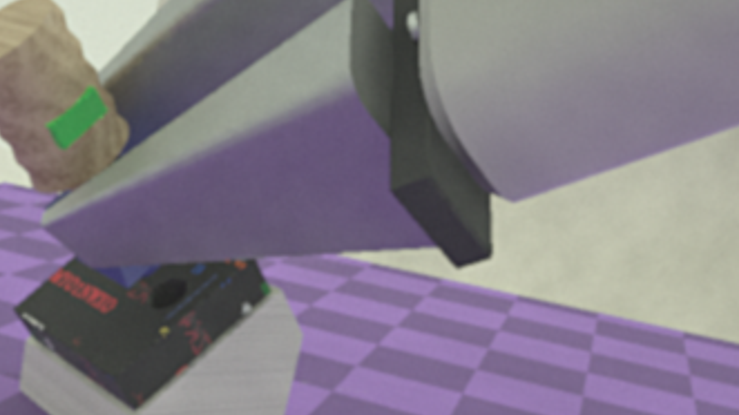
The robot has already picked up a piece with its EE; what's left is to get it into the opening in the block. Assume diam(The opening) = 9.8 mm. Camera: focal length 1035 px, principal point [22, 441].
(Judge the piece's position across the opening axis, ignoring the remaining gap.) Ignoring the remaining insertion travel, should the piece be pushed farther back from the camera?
No.
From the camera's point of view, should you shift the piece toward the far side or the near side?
The near side
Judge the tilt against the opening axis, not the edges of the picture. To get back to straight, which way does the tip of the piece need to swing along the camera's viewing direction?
Toward the camera
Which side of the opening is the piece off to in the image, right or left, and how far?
Left, 1.1 mm
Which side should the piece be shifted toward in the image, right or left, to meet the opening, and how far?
Right, 1.1 mm
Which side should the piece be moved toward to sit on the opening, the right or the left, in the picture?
right
